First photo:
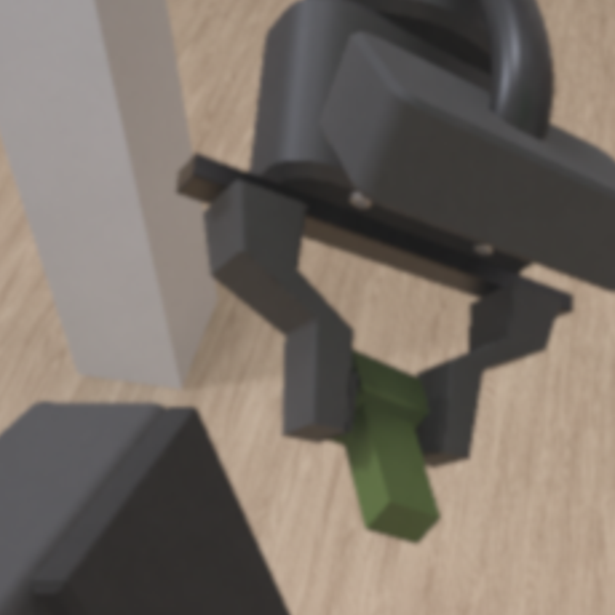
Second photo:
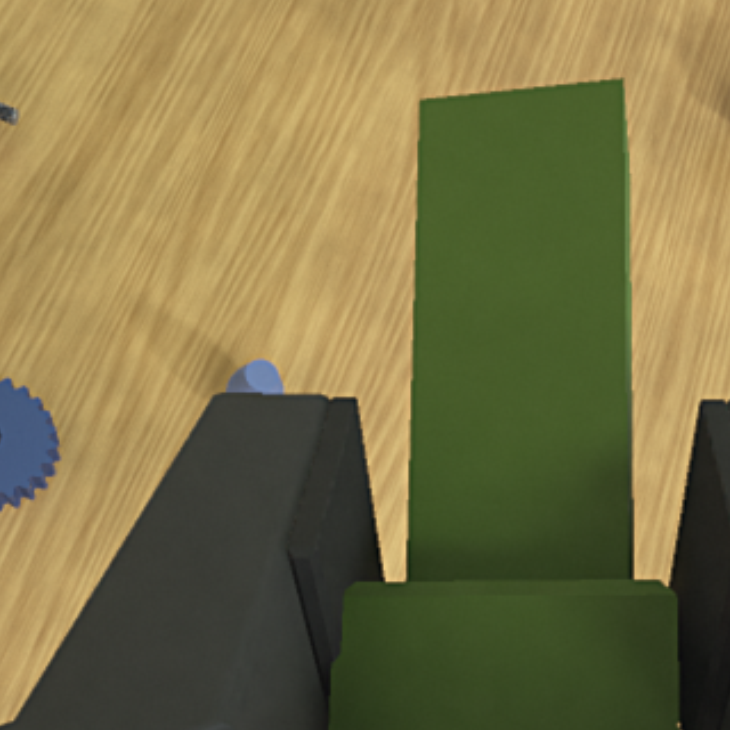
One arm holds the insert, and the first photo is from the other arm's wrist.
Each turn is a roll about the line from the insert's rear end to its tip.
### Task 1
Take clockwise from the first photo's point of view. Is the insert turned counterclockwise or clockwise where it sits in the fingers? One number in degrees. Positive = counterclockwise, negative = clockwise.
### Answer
-9

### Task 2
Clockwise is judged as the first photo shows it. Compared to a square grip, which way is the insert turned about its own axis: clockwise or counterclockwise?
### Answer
clockwise

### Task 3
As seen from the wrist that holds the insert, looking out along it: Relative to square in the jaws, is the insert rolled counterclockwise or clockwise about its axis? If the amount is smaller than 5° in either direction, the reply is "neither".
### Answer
counterclockwise

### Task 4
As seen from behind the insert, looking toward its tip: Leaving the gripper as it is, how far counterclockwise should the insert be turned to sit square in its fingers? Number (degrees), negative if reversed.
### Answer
-9
